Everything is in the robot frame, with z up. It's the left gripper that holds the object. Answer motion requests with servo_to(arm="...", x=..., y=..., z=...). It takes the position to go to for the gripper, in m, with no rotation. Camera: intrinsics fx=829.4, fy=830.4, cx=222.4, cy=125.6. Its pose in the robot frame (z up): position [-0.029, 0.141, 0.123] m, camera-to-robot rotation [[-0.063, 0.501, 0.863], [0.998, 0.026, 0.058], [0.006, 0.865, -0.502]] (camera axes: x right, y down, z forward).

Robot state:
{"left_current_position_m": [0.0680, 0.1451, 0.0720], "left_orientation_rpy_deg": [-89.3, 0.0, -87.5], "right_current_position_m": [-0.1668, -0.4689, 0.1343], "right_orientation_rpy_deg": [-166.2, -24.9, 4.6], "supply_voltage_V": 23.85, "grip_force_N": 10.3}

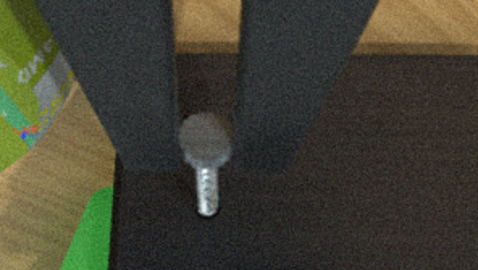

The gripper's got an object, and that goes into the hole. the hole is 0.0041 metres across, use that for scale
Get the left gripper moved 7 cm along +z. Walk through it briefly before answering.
Now at [0.0680, 0.1451, 0.0720]
Move by [0.0000, 0.0000, 0.0700]
x: 0.0680 + 0.0000 = 0.0680
y: 0.1451 + 0.0000 = 0.1451
z: 0.0720 + 0.0700 = 0.1420
So: servo_to(arm="left", x=0.0680, y=0.1451, z=0.1420)
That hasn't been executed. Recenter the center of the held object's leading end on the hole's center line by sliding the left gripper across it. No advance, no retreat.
servo_to(arm="left", x=0.0680, y=0.1451, z=0.0702)
